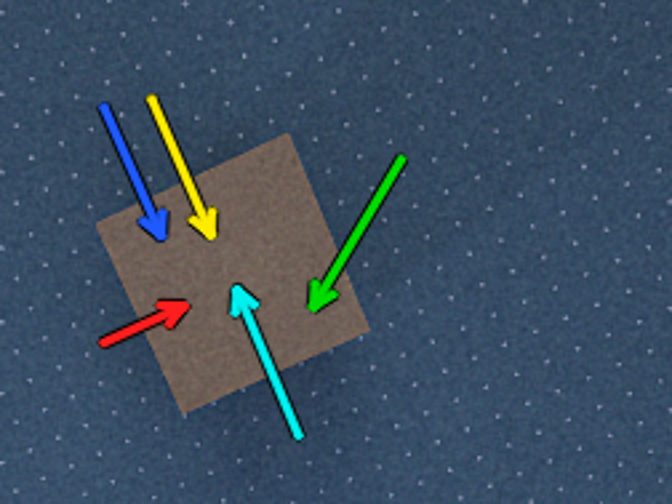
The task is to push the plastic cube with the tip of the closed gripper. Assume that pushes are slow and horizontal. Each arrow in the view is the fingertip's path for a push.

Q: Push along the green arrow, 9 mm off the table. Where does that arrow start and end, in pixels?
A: From (401, 158) to (313, 306)

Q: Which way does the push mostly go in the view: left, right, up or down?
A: down

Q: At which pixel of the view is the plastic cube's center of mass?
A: (233, 280)

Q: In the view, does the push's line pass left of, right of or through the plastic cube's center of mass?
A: Right of it

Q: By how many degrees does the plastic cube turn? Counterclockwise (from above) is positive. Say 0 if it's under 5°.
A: -44
